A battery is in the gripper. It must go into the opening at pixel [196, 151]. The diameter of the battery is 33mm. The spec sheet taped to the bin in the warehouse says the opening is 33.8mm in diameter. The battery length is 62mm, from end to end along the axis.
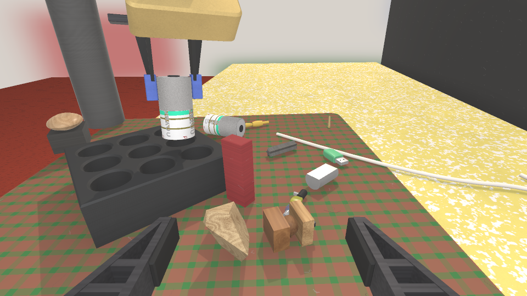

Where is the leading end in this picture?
[178, 135]
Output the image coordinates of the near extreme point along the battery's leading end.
[179, 140]
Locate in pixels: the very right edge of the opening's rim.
[211, 149]
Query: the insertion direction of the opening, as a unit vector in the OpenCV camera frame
[0.02, 0.90, 0.43]
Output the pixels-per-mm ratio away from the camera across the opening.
0.4
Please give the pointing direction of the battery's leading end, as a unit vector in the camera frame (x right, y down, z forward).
[-0.01, 0.95, 0.30]
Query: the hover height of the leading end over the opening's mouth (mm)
16.9
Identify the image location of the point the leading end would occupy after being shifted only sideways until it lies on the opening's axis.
[194, 137]
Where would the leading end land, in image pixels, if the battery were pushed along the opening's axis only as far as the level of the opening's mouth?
[181, 150]
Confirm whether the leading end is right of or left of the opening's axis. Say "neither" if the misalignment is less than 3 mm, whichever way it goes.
left
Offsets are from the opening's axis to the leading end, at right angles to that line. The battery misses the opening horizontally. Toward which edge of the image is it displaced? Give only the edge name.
left
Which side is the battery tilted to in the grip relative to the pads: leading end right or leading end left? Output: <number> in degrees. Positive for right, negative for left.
0
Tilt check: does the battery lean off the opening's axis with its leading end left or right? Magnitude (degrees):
4 degrees left
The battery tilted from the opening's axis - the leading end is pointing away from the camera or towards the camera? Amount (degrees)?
7 degrees towards
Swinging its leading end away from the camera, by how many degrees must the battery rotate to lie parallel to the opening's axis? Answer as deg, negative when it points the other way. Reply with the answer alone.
7
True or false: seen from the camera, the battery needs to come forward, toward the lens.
True
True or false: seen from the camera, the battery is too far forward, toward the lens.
False
